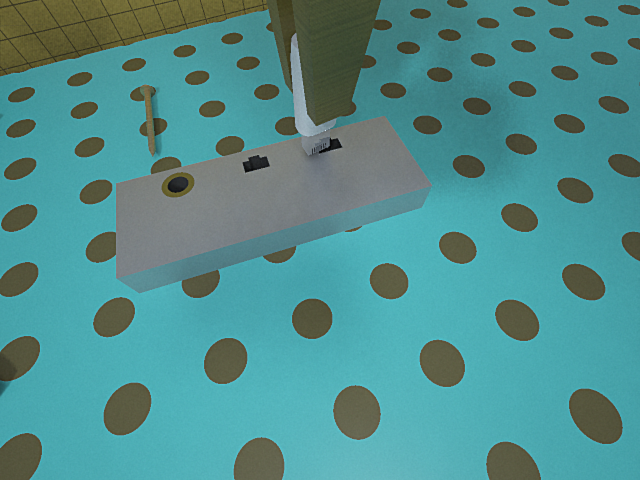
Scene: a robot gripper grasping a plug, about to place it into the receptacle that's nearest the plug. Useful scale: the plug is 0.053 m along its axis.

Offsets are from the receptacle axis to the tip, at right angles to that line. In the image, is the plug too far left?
Yes

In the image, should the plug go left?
No

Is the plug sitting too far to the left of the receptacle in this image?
Yes

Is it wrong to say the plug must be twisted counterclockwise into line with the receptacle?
Yes

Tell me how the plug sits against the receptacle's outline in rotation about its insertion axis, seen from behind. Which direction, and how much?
Counterclockwise, 10 degrees

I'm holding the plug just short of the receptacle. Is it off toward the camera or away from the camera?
It's off toward the camera.

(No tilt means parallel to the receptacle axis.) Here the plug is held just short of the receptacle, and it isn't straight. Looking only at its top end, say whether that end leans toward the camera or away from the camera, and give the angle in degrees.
Toward the camera, 6°
